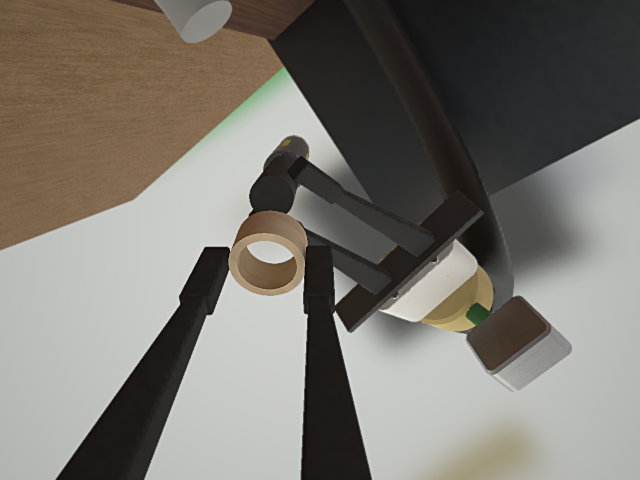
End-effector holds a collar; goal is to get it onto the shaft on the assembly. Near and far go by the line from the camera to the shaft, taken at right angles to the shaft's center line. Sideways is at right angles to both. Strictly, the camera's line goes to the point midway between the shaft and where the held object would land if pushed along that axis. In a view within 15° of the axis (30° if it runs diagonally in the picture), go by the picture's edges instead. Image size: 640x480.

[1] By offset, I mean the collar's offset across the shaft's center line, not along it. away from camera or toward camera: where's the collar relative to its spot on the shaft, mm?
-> away from camera, 12.9 mm

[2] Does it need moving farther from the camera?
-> No.

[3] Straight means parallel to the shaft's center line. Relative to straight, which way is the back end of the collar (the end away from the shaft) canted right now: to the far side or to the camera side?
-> Far side

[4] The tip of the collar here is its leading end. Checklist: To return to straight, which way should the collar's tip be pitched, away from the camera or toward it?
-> The tip should be pitched 11° away from the camera.

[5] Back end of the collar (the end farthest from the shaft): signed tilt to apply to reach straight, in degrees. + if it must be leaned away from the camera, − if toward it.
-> -11°

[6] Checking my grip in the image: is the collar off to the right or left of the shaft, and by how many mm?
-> Right, 6.4 mm
